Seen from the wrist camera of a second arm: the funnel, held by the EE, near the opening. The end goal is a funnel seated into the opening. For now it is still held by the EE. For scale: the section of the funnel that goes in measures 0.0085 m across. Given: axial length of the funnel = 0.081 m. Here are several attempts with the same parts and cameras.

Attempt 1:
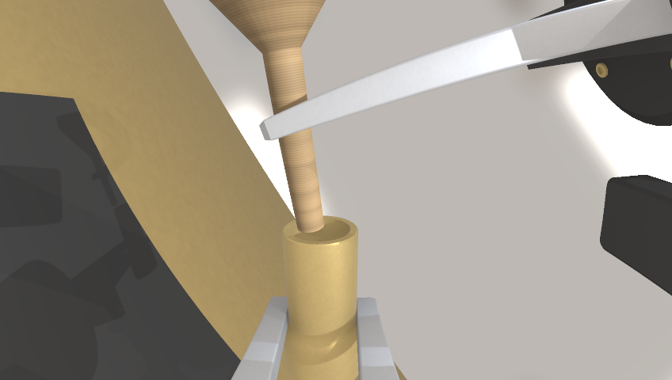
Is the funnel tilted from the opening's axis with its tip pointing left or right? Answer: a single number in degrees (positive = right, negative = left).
+7

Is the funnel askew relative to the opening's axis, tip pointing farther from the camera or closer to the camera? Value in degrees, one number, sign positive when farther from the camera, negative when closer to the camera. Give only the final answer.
+5

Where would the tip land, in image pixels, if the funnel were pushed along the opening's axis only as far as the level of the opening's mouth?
[311, 241]

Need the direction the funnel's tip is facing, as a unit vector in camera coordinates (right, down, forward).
[0.13, 0.92, 0.37]

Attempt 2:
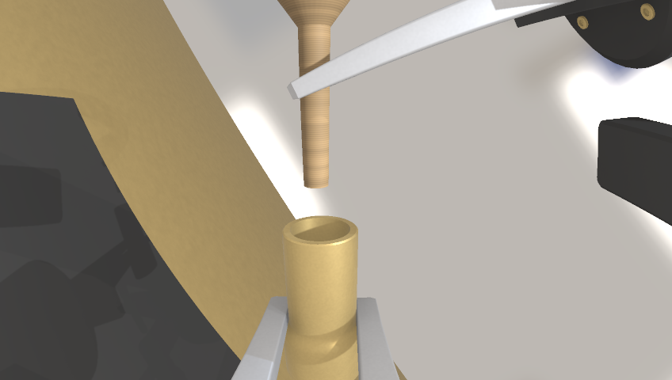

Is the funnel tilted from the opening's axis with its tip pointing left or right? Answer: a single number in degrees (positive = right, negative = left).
0

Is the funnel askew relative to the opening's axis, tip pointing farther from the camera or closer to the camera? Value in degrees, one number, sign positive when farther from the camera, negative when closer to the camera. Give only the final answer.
0

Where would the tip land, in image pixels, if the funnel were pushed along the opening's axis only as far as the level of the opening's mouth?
[317, 224]

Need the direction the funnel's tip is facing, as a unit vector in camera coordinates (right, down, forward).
[0.01, 0.96, 0.28]

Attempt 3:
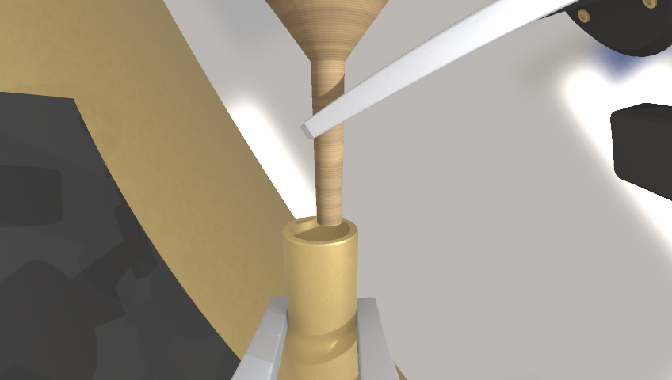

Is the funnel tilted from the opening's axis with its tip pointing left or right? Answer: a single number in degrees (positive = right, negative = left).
0

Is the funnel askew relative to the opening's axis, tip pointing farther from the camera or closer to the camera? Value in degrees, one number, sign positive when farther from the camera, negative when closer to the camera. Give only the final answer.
0

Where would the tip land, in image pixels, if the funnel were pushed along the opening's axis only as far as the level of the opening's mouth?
[329, 228]

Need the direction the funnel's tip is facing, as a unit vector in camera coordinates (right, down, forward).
[0.01, 0.96, 0.28]

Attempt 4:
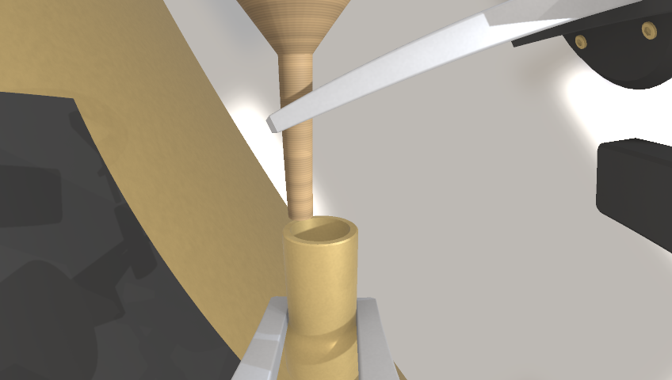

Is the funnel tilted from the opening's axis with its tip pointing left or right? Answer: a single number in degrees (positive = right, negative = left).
0

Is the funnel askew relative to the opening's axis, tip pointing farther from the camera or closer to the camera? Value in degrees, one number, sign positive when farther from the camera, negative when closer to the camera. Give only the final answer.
+4

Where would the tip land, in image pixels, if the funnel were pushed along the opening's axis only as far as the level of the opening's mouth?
[301, 228]

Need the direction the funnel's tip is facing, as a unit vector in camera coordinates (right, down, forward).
[0.01, 0.94, 0.35]

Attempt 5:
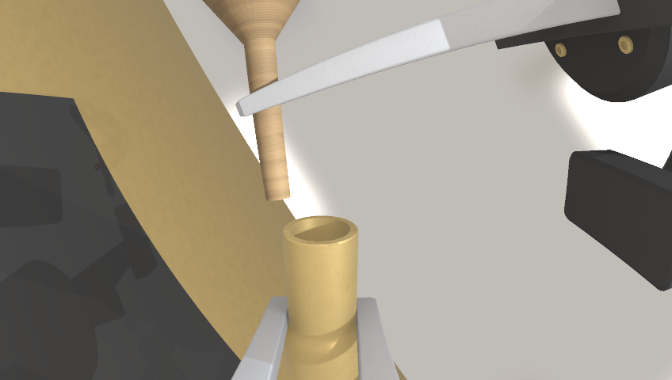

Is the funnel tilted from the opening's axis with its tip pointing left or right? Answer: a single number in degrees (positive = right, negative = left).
+6

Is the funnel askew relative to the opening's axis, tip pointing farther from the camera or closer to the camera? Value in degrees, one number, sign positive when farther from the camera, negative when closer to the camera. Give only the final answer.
-8

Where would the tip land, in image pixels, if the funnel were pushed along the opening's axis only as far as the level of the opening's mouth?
[280, 228]

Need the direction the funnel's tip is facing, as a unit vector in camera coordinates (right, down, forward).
[0.12, 0.98, 0.15]

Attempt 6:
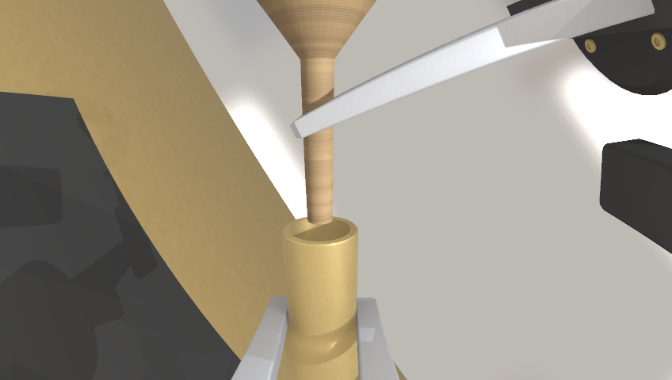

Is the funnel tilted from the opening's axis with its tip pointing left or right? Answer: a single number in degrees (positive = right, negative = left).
0

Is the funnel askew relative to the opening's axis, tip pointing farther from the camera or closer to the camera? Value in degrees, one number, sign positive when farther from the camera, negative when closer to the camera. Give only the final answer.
0

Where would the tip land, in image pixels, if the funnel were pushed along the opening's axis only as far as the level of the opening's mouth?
[320, 228]

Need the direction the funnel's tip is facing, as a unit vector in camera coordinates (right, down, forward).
[0.01, 0.96, 0.28]

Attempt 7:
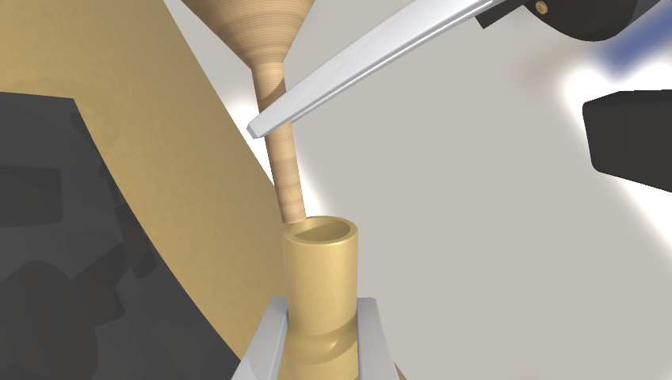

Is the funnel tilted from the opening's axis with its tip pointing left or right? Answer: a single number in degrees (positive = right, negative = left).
+9

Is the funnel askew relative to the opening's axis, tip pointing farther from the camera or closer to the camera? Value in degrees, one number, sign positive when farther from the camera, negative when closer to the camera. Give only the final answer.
-7

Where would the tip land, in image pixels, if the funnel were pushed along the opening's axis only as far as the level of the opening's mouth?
[294, 227]

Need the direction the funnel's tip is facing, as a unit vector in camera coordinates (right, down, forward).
[0.17, 0.97, 0.17]

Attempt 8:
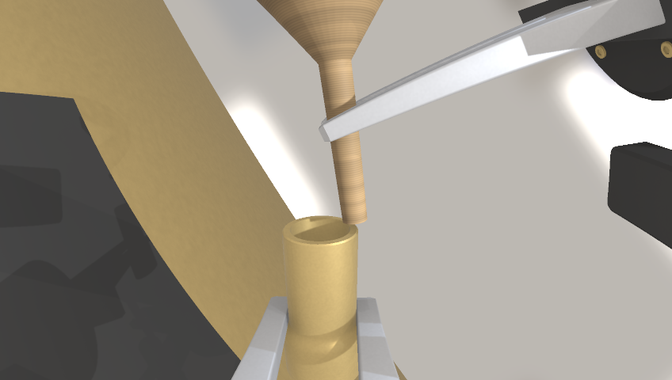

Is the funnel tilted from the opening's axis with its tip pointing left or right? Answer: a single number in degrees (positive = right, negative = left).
+7

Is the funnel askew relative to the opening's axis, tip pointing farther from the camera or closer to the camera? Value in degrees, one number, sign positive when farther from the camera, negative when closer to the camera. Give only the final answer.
-2

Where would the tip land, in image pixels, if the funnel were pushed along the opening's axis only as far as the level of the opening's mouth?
[354, 228]

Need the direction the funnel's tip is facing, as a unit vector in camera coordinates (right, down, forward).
[0.13, 0.96, 0.24]
